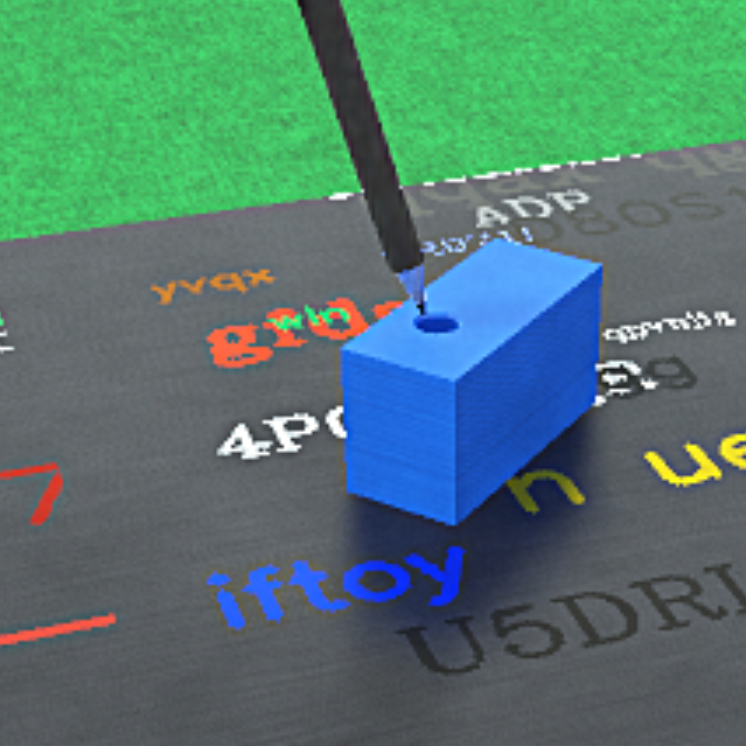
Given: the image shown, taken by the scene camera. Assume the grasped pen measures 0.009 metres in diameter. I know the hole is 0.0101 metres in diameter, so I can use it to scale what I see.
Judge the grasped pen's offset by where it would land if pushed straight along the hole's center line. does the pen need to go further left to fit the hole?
no
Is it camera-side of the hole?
No.
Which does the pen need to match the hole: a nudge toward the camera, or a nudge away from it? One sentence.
It needs a nudge toward the camera.
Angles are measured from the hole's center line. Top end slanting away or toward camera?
toward
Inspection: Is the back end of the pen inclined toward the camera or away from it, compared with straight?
The back end is inclined 2.5° toward the camera.
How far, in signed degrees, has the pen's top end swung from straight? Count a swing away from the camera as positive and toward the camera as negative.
-2.5°
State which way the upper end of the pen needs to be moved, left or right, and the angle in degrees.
Right, 16.1 degrees
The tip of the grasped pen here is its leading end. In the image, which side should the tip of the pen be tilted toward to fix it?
Left
